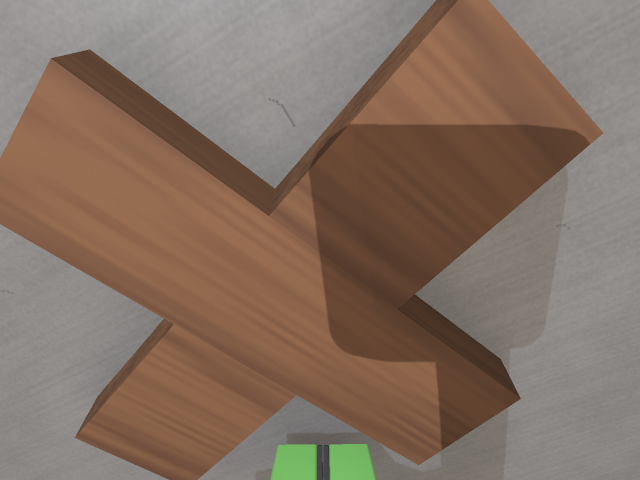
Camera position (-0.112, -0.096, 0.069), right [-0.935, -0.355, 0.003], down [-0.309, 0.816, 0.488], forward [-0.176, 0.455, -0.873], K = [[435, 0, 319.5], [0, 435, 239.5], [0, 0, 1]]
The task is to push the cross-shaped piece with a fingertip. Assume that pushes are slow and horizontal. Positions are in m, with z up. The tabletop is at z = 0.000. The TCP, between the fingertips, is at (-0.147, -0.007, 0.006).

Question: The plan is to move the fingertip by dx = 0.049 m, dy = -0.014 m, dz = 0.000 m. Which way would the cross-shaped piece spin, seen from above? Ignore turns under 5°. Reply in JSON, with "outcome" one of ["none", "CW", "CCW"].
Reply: {"outcome": "CW"}
